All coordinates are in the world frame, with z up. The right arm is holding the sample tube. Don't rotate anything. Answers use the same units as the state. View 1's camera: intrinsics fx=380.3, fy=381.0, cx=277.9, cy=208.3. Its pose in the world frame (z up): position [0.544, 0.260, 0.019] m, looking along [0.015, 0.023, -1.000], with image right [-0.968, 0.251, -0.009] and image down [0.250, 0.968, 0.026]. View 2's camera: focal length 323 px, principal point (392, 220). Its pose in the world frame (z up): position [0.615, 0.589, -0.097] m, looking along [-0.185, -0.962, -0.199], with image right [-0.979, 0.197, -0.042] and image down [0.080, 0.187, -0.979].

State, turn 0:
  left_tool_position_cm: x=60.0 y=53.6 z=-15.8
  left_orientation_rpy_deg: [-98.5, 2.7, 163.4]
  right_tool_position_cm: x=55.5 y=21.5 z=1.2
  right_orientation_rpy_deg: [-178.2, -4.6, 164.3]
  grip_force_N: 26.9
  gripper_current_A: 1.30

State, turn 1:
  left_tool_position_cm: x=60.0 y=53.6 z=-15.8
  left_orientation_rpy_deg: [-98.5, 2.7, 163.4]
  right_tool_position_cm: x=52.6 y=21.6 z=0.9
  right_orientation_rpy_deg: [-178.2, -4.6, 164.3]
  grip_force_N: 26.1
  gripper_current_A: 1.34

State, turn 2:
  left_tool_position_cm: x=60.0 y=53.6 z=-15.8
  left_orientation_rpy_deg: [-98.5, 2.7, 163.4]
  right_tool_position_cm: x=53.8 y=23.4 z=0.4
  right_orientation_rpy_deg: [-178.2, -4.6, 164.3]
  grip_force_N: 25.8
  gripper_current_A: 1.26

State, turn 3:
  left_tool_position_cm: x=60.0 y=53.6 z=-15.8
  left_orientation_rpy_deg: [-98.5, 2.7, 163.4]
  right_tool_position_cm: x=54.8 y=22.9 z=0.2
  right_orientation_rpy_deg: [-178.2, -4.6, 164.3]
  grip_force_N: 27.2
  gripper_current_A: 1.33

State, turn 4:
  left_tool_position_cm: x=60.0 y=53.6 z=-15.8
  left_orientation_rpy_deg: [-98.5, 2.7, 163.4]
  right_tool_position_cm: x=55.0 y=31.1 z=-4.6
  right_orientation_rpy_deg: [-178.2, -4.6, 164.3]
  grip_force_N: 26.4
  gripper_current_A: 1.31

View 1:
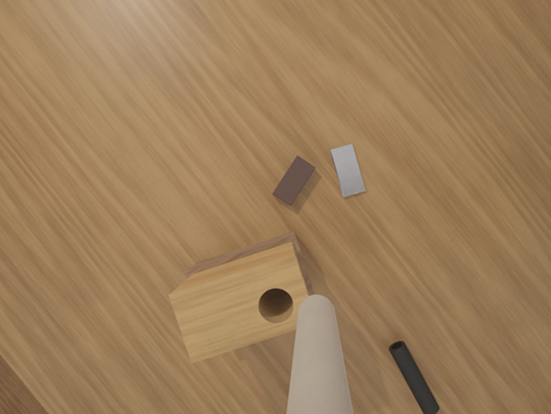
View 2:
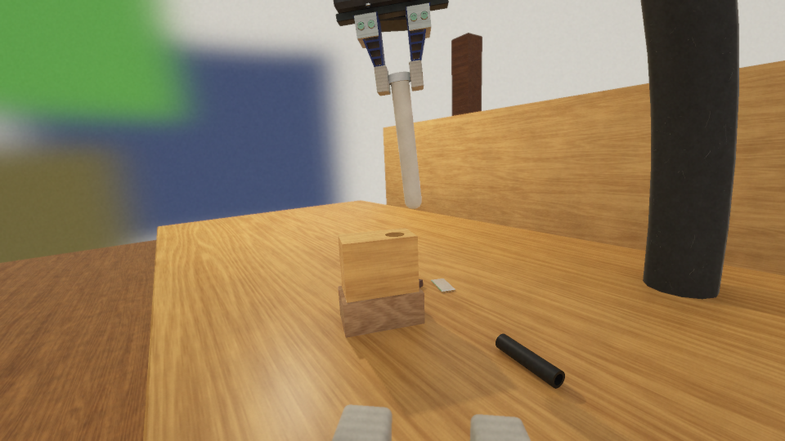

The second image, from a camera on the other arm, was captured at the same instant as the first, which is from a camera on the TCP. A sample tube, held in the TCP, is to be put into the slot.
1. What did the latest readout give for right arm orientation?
[-178.2, -4.6, 164.3]
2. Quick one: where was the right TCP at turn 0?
x=55.5 y=21.5 z=1.2
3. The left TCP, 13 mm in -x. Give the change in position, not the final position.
x=-1.3 y=0.0 z=0.0
